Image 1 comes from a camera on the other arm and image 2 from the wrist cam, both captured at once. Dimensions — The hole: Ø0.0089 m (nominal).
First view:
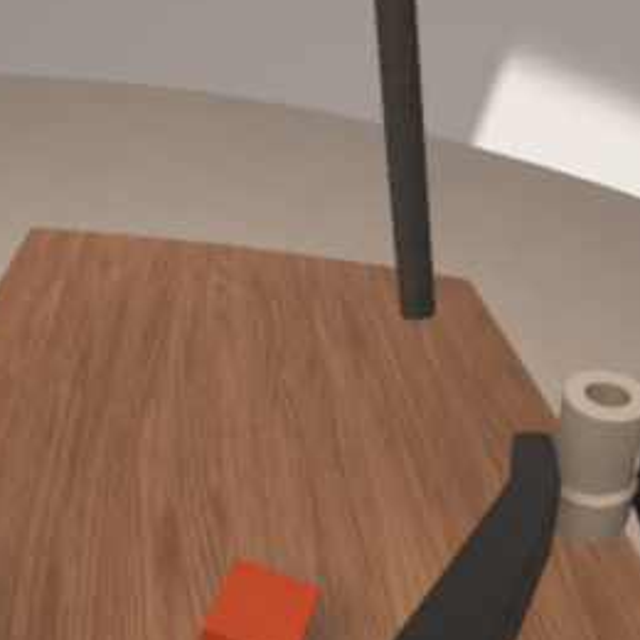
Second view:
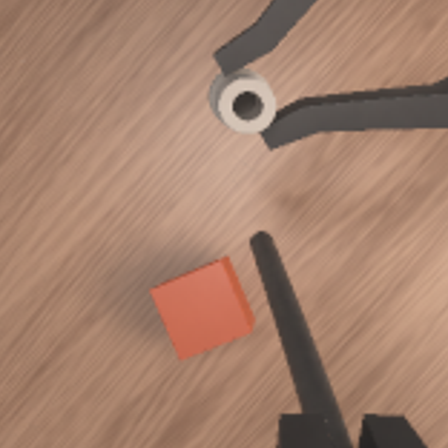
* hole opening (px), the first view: [607, 393]
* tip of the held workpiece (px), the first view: [418, 312]
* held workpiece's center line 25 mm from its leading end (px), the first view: [408, 193]
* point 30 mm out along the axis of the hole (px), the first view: [633, 244]
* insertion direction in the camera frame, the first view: [-0.02, 0.81, 0.59]
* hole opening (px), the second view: [247, 106]
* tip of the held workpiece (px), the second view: [261, 242]
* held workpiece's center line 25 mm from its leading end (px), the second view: [273, 275]
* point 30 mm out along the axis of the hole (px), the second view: [259, 119]
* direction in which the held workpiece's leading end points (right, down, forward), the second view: [0.01, -0.53, 0.85]
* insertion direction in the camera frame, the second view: [0.04, -0.48, 0.88]
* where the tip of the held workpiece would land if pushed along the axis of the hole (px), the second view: [259, 235]
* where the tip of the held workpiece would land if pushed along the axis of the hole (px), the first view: [418, 343]
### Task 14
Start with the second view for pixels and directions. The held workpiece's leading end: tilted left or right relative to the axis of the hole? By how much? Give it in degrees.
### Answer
1.3° left
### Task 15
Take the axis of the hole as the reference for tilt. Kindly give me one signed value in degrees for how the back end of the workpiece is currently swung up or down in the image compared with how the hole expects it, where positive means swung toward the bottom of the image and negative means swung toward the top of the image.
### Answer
+3.8°
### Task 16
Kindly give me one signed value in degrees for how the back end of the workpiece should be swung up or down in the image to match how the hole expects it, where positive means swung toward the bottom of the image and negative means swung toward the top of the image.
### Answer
-3.8°
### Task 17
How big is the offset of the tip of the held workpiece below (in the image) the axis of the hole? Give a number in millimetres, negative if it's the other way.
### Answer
+40.4
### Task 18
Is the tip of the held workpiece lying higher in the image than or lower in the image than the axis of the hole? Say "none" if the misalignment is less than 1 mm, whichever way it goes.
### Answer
lower
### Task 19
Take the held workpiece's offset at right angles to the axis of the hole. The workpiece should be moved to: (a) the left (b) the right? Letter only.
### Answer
a
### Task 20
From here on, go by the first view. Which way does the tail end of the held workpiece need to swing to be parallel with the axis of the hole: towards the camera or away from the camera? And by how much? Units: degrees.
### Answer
0.5° towards
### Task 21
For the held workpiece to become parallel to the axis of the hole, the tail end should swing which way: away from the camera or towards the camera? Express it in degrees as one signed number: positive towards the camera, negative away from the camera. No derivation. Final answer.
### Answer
+0.5
